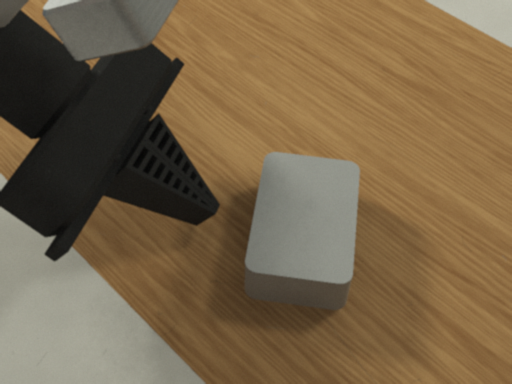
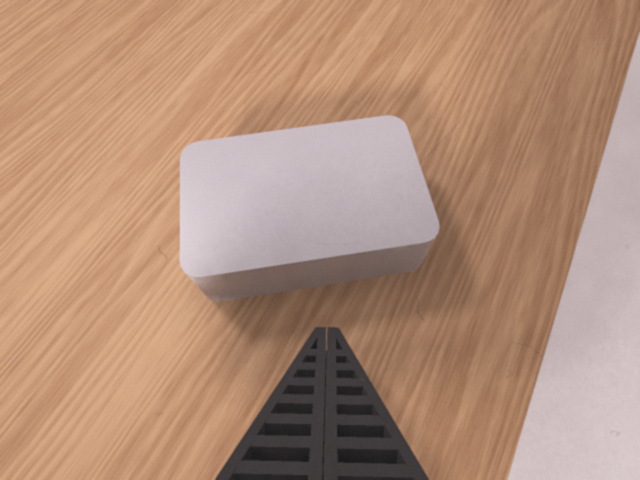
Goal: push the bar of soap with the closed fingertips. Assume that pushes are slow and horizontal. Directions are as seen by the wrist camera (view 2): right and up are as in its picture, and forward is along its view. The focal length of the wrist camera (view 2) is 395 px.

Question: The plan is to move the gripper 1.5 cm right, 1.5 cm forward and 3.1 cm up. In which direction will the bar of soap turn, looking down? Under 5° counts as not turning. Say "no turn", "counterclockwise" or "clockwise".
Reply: counterclockwise

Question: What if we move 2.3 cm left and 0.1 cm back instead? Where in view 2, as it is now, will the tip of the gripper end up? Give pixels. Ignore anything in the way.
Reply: [248, 352]
